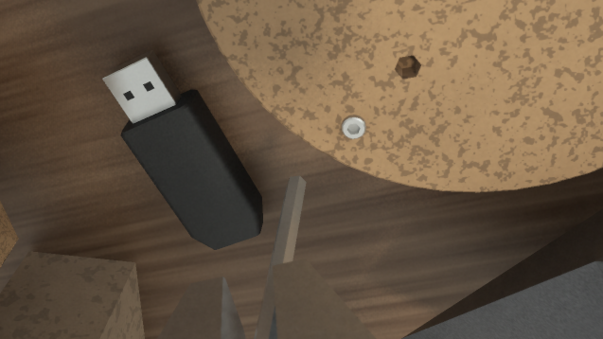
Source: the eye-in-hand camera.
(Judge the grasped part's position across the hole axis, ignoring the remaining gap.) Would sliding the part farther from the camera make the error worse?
Yes

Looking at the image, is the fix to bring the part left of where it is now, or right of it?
The fix is to bring it right.
